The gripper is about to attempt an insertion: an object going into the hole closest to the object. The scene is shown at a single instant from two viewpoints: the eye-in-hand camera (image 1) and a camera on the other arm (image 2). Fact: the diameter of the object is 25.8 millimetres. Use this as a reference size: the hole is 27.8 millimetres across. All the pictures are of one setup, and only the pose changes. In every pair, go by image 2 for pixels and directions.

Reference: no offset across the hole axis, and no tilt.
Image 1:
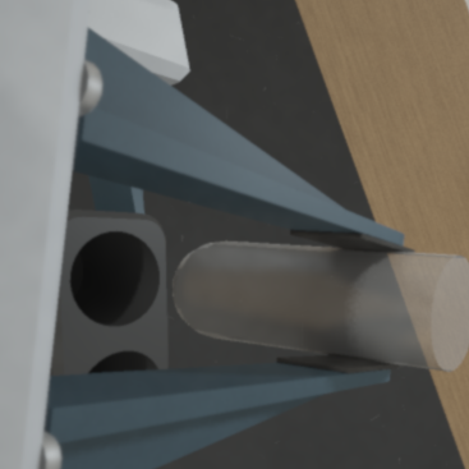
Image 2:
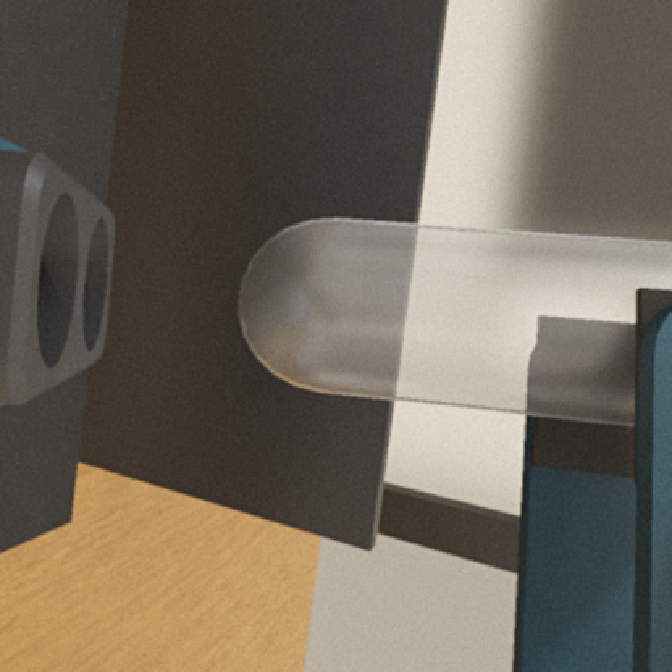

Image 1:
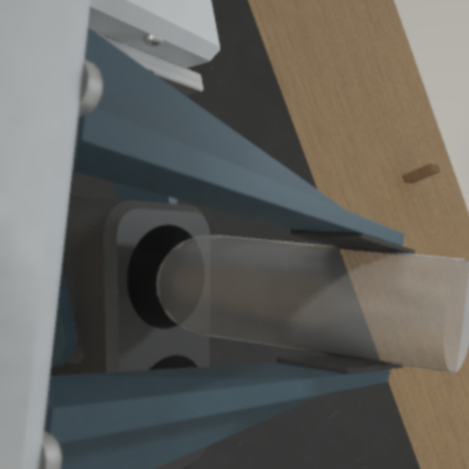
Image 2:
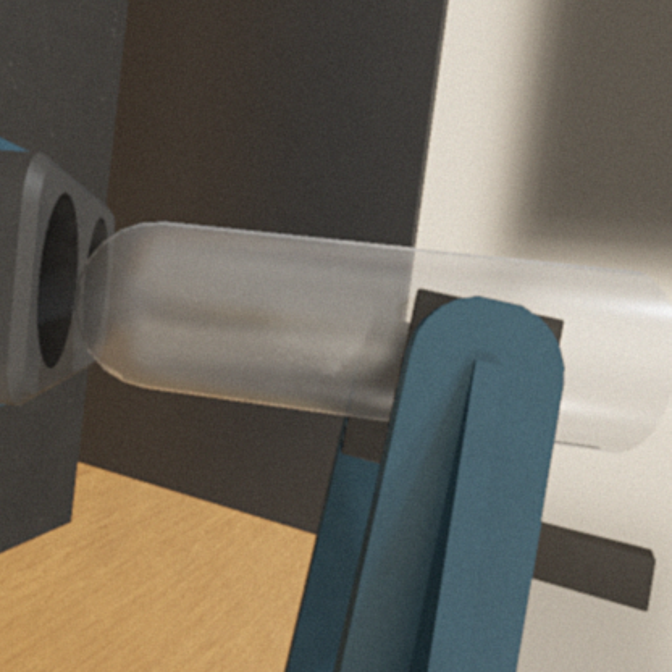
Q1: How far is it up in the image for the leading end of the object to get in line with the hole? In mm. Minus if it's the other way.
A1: 2
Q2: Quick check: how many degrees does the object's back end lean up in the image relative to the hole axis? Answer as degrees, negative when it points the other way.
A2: -2
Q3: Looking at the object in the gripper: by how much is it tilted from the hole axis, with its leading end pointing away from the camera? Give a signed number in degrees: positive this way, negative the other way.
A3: -1
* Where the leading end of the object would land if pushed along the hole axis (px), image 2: (59, 293)

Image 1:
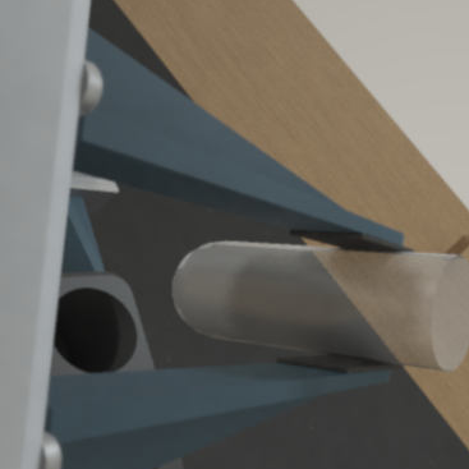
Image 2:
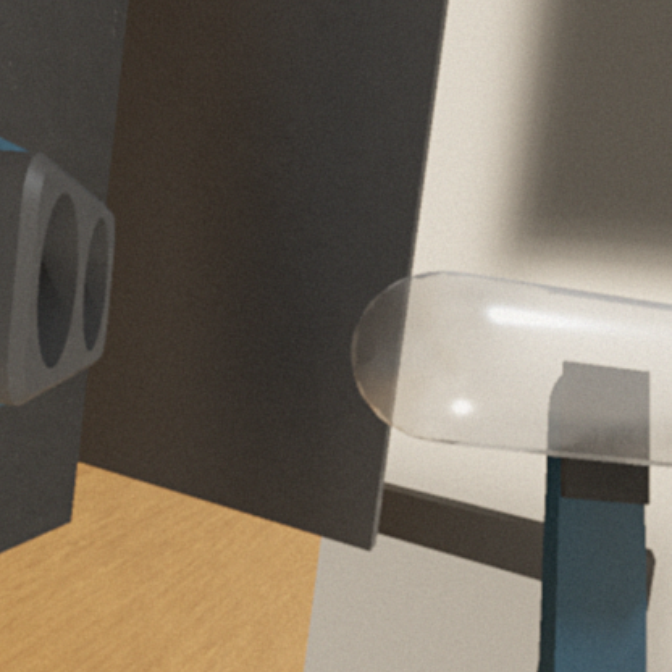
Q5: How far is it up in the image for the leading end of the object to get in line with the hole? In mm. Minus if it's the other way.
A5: 6
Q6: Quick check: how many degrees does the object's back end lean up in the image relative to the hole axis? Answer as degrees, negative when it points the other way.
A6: -2
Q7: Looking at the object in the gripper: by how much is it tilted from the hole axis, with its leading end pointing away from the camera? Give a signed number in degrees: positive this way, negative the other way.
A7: -20
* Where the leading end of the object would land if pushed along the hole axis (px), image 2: (55, 316)

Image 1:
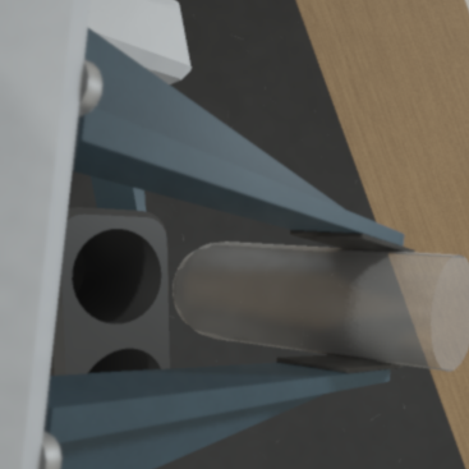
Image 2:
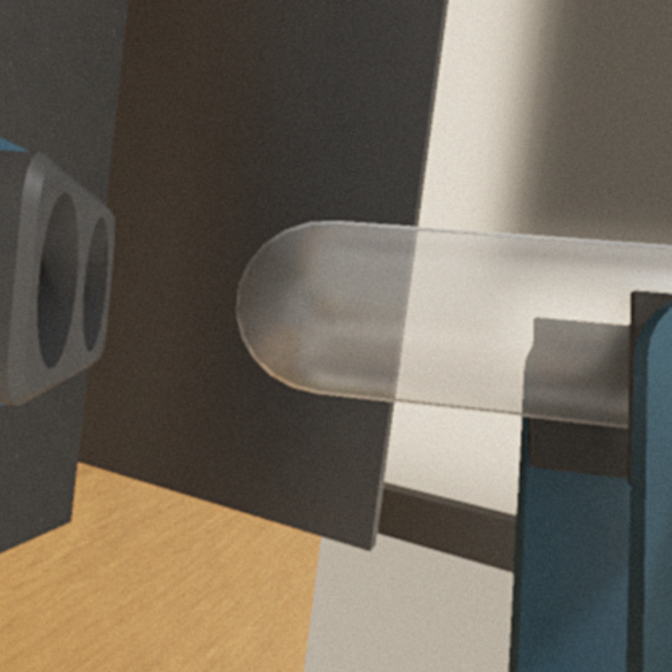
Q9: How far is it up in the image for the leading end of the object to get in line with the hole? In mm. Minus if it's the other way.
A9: 0
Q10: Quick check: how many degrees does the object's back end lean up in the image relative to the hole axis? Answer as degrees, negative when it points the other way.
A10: 0
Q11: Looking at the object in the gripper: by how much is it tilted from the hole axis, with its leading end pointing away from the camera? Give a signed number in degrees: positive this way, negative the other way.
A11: 0
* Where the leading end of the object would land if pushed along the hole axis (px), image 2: (61, 283)
